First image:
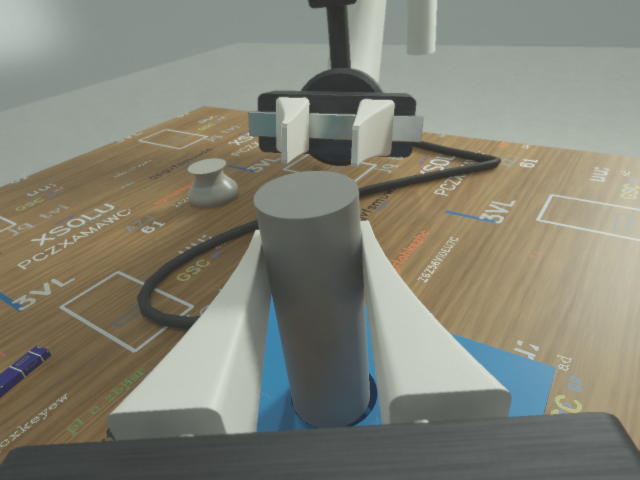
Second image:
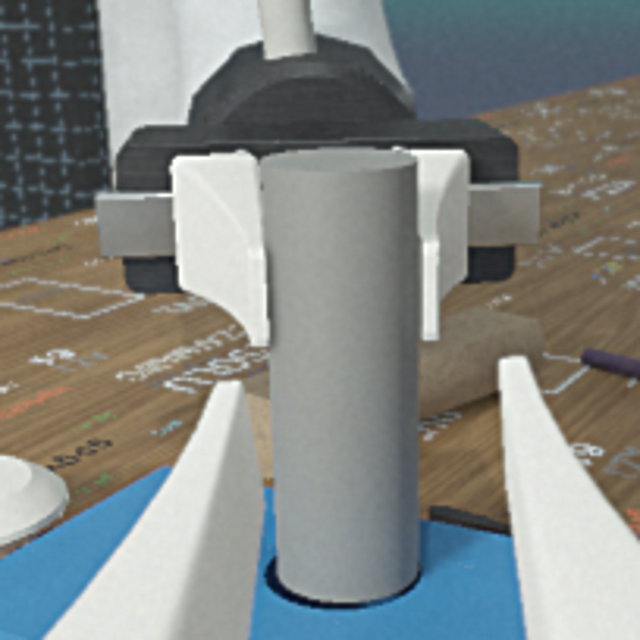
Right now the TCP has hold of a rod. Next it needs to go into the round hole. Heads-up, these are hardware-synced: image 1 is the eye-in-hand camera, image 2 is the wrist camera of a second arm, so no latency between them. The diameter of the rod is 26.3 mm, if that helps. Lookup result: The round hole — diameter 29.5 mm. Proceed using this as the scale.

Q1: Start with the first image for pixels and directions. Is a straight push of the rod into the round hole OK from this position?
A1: Yes. It's lined up and straight, so guide it straight in.

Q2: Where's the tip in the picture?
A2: (330, 394)

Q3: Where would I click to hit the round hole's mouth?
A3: (333, 392)

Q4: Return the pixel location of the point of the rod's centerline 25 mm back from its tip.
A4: (324, 340)

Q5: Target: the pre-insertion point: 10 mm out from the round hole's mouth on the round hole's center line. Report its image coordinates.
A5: (331, 372)

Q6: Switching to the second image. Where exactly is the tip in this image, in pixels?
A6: (348, 568)

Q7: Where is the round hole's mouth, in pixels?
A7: (343, 571)

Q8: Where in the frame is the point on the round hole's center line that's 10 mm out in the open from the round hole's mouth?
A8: (342, 523)

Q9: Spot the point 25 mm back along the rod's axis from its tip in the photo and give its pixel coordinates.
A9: (345, 444)

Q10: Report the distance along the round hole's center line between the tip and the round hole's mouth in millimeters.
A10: 0.2 mm

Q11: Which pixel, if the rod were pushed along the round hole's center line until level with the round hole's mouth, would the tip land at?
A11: (348, 568)

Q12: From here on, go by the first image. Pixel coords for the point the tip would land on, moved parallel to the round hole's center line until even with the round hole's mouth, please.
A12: (330, 394)
